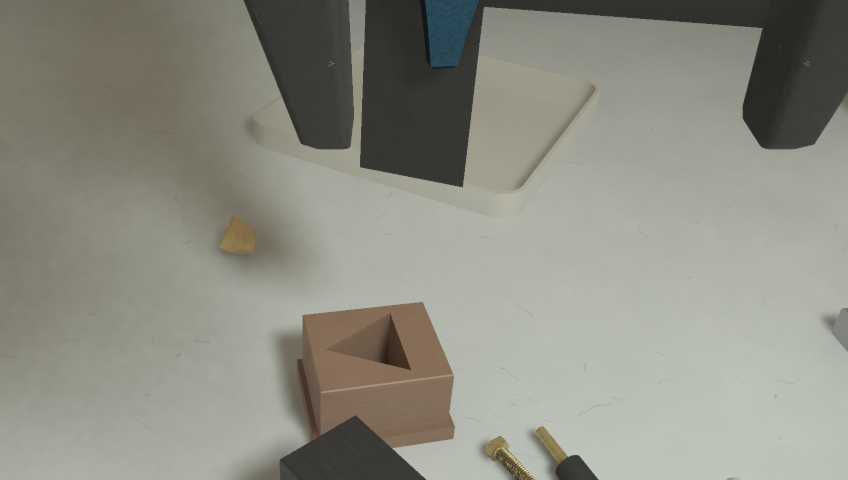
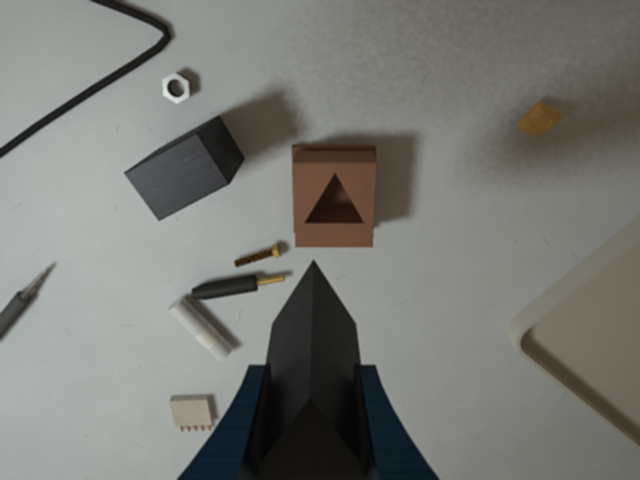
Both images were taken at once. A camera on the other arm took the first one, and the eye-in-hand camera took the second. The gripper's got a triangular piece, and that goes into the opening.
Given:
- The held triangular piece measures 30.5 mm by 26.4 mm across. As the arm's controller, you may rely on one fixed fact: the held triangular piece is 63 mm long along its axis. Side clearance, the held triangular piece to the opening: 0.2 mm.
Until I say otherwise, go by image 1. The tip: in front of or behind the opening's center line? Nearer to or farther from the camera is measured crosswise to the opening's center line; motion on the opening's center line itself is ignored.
in front

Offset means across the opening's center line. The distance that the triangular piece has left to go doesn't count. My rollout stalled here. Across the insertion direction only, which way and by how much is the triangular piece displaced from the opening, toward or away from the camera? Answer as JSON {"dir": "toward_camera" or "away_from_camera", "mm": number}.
{"dir": "toward_camera", "mm": 7}
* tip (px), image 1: (418, 163)
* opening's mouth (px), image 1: (375, 343)
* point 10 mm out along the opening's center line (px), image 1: (376, 321)
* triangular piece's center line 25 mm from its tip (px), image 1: (425, 83)
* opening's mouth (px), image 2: (334, 207)
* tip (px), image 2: (313, 303)
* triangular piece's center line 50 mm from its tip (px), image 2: (311, 411)
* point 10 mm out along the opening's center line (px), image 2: (335, 214)
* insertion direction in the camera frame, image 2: [0.00, -0.42, 0.91]
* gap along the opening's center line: 76 mm
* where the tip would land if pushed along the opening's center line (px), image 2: (315, 220)
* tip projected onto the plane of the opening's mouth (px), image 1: (403, 358)

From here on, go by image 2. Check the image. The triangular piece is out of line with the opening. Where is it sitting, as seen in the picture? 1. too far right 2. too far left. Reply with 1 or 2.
2

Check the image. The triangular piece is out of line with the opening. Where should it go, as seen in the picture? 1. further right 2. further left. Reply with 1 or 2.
1
